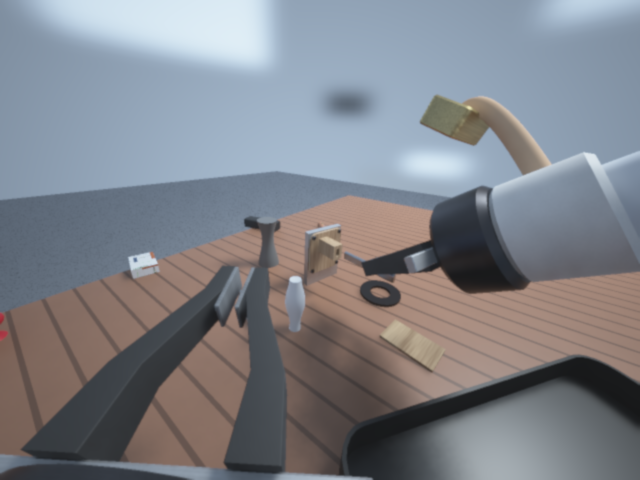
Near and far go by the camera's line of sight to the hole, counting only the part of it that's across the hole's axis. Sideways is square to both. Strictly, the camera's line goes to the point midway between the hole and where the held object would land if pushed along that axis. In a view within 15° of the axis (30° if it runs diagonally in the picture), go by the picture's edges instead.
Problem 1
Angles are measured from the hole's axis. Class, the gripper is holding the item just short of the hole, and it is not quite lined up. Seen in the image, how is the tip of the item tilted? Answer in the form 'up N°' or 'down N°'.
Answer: down 2°
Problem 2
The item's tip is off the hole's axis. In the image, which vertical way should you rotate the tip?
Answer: Up
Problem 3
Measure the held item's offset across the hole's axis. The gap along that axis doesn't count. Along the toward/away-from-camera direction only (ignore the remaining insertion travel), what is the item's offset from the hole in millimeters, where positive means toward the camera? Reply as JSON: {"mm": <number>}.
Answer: {"mm": 3.2}
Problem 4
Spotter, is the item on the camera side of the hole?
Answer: Yes
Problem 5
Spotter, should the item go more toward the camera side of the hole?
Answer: No
